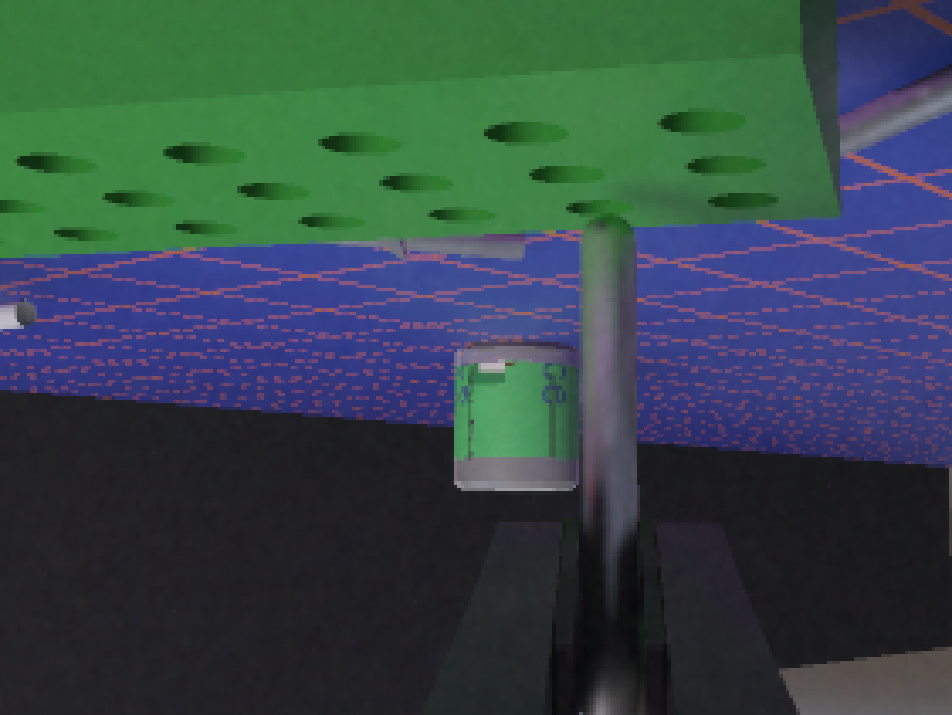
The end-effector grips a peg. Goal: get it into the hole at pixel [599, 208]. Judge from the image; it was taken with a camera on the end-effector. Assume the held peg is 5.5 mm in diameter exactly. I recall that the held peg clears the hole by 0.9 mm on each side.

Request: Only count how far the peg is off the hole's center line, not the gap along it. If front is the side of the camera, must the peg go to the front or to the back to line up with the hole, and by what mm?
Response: To the back, 10 mm.

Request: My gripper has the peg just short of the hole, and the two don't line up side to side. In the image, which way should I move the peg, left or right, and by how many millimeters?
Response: Left, 1 mm
